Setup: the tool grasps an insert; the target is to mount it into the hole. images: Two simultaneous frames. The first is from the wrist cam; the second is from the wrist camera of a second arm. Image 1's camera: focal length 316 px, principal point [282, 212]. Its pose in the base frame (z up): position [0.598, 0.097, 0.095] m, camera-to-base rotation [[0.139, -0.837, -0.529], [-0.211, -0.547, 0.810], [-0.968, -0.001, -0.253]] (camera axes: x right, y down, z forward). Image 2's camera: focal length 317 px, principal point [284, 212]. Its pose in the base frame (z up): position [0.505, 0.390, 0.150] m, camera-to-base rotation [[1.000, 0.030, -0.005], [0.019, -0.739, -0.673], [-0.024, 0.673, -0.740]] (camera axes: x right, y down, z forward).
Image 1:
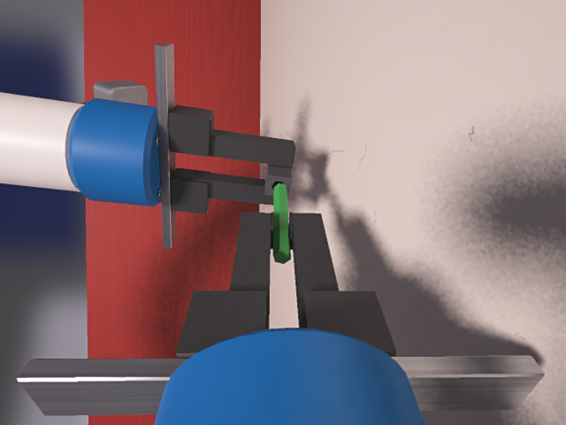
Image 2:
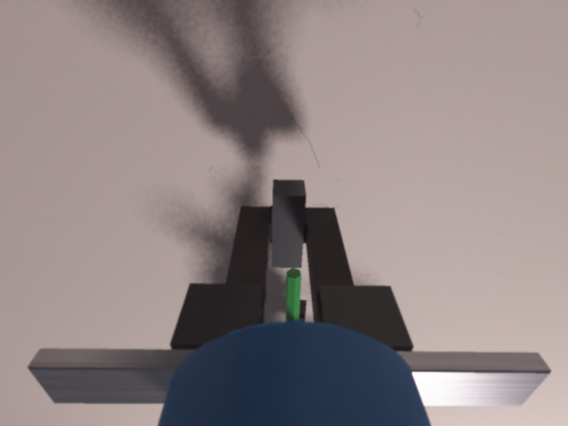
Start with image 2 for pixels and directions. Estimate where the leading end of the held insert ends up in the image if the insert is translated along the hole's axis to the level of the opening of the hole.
[294, 256]

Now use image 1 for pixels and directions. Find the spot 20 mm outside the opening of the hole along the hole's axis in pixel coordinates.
[278, 202]

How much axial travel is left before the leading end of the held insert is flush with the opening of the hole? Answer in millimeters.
10.5 mm

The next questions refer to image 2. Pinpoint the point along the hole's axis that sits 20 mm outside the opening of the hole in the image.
[285, 286]

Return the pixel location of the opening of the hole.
[286, 257]

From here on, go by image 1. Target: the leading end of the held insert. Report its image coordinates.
[280, 188]

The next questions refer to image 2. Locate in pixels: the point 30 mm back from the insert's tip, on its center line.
[292, 312]

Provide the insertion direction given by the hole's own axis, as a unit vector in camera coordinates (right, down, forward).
[0.02, -0.85, -0.52]

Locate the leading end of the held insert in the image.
[293, 272]

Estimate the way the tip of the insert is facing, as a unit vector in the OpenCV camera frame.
[0.01, -0.86, -0.51]

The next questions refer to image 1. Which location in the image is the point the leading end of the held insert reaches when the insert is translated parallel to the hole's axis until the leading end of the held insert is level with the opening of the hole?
[280, 180]

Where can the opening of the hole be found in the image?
[278, 186]

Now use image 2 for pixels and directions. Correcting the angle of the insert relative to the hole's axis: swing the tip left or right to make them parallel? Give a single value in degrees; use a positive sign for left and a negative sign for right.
-0.6

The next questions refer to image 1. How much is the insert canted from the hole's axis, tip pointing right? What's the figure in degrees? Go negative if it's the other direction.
0.4
